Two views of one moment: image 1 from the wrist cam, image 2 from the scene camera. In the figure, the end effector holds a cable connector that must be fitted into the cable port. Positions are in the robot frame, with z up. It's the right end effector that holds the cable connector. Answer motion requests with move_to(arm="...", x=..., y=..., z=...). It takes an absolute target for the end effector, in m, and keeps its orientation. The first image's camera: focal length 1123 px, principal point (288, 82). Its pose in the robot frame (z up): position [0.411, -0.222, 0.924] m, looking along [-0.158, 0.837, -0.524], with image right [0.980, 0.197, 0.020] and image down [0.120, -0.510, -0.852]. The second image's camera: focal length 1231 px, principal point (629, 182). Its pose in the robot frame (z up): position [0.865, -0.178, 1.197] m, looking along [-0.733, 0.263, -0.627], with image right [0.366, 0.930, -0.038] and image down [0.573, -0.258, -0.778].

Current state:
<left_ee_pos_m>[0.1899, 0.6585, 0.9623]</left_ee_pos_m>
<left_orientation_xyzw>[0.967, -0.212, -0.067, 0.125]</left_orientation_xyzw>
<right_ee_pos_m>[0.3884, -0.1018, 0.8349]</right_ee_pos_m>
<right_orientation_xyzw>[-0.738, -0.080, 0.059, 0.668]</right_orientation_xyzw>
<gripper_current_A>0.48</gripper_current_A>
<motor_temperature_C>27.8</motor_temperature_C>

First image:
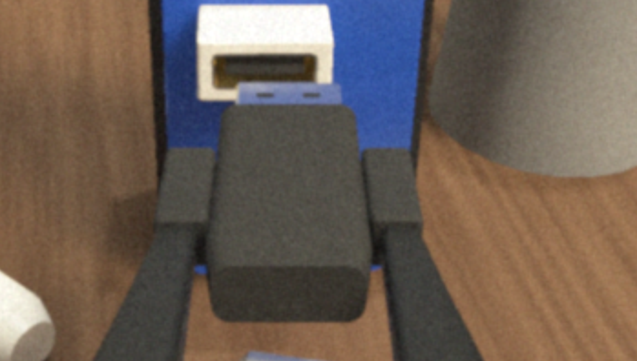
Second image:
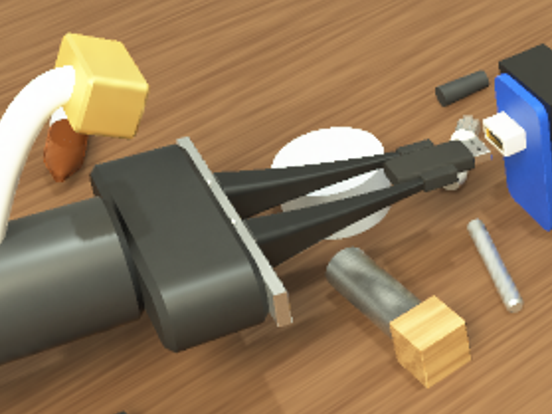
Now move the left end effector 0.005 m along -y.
move_to(arm="left", x=0.1899, y=0.6535, z=0.9623)
